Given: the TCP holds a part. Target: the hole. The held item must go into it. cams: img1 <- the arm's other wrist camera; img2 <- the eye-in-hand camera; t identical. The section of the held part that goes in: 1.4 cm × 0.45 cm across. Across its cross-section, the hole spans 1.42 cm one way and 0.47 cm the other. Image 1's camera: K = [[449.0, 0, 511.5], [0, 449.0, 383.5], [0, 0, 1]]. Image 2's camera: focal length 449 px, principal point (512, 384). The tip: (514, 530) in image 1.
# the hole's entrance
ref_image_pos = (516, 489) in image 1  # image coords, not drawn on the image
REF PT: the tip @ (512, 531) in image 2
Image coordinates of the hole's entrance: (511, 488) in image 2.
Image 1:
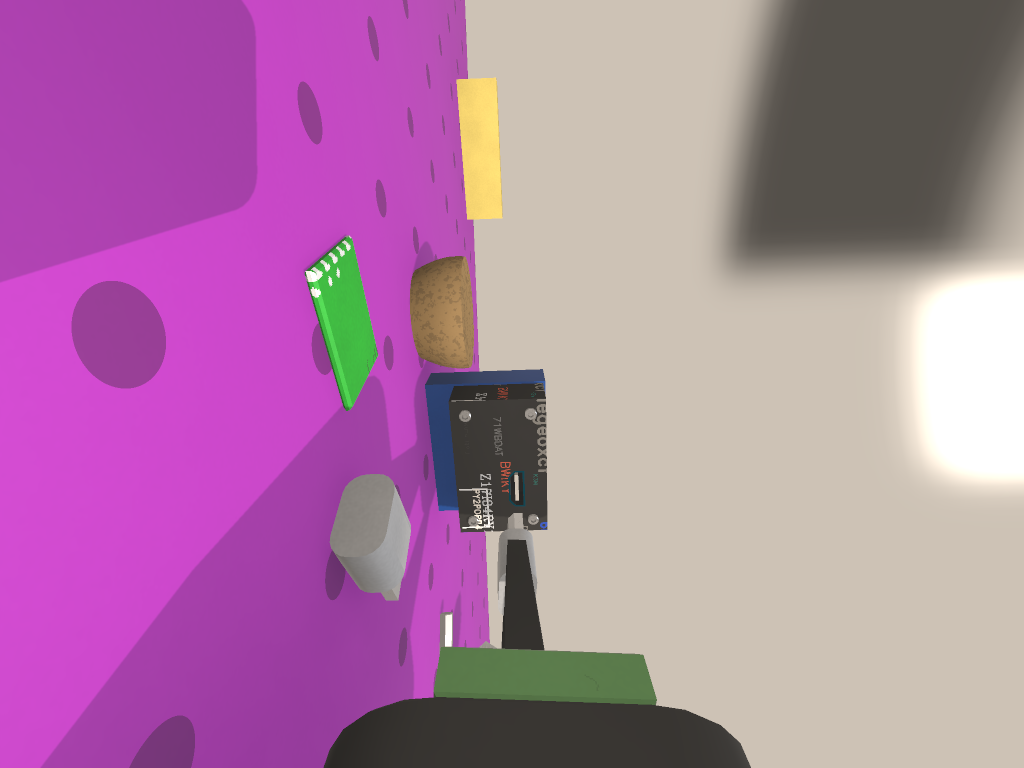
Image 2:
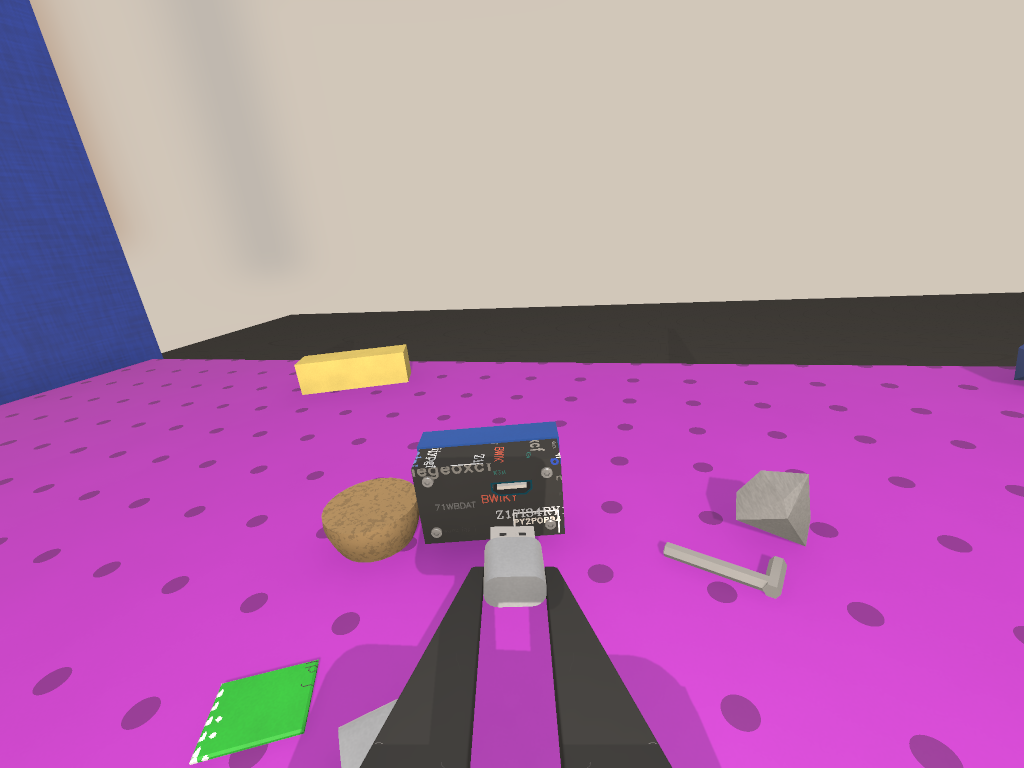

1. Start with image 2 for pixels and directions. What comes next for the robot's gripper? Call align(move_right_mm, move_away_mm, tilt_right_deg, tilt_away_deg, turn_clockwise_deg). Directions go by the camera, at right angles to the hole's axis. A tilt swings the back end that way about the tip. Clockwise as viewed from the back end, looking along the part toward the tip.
align(-0.1, -1.1, -2, 2, -5)
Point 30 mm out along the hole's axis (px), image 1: (517, 543)
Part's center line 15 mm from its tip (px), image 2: (513, 563)
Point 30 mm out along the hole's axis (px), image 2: (511, 542)
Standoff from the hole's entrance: 24 mm
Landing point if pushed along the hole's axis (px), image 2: (512, 490)
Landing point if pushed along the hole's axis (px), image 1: (513, 489)
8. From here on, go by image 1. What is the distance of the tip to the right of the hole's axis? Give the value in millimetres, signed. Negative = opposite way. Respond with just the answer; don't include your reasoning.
-1
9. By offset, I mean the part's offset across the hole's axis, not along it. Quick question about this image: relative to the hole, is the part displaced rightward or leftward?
It's displaced leftward.
